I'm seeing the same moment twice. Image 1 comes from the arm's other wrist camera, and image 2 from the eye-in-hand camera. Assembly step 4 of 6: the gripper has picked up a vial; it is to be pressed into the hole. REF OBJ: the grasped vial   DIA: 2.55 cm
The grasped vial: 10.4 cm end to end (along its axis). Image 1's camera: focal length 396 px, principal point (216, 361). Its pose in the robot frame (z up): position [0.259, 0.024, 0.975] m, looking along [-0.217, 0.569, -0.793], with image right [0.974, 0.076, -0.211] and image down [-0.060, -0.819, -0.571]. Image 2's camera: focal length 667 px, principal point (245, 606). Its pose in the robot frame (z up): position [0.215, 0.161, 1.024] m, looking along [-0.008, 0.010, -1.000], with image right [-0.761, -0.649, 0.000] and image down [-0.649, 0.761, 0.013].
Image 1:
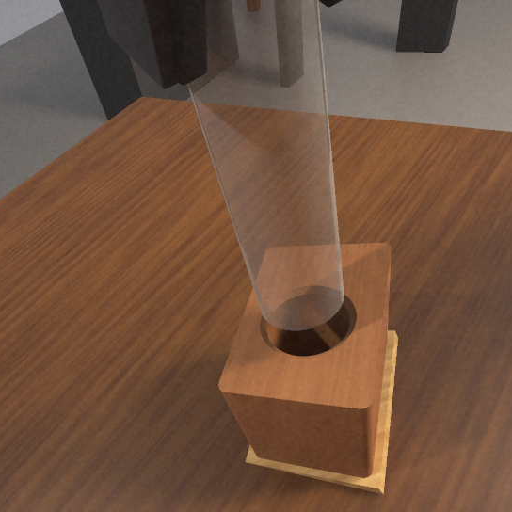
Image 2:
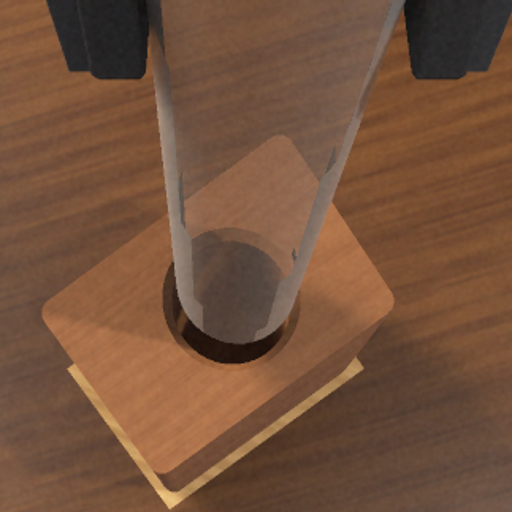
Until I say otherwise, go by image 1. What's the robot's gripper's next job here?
It's lined up and straight, so guide it straight in.
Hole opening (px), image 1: (306, 319)
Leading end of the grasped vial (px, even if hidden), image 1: (301, 301)
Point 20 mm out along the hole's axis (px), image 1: (297, 274)
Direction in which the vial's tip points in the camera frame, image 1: [0.30, 0.58, 0.76]
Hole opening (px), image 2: (231, 300)
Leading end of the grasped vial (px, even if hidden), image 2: (236, 283)
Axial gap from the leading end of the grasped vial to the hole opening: 9.3 mm
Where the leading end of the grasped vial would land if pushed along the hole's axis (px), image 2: (235, 299)
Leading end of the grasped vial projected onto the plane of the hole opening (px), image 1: (305, 320)
